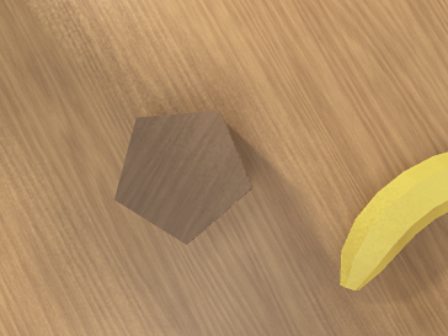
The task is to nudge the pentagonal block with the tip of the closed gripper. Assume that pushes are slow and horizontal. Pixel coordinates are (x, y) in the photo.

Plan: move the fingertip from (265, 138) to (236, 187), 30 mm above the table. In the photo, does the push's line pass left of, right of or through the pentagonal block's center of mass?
Right of it

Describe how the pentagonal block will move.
It slides, and turns clockwise by about 15° (seen from above).
